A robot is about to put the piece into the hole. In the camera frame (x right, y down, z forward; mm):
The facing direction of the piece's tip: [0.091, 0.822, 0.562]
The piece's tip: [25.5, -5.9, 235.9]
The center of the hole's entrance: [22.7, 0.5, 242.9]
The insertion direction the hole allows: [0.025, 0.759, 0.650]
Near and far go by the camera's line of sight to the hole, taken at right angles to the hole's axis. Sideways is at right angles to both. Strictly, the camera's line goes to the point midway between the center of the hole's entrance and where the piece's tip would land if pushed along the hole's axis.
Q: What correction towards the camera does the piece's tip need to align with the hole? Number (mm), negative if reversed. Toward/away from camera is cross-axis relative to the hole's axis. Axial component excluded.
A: -0.8
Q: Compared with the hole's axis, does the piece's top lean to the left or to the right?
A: Left
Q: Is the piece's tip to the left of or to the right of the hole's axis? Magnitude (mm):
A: Right, 3.2 mm
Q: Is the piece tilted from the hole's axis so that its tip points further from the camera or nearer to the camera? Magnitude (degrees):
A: Nearer, 5.7°
